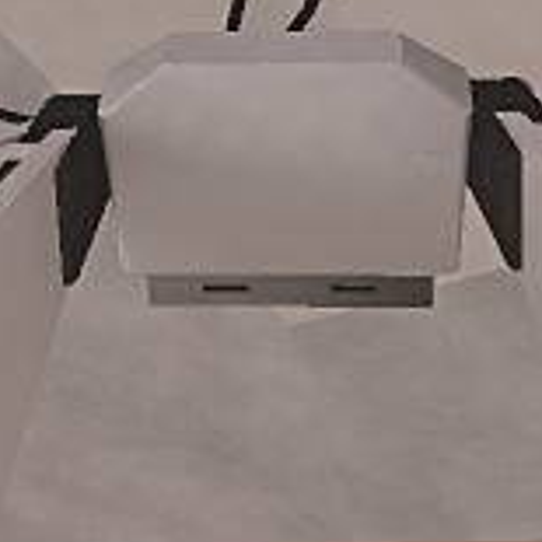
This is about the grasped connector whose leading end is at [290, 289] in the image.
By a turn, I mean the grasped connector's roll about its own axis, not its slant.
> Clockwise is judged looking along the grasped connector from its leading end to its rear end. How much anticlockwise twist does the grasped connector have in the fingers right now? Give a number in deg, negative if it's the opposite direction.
3
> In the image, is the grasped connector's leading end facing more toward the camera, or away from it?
Away
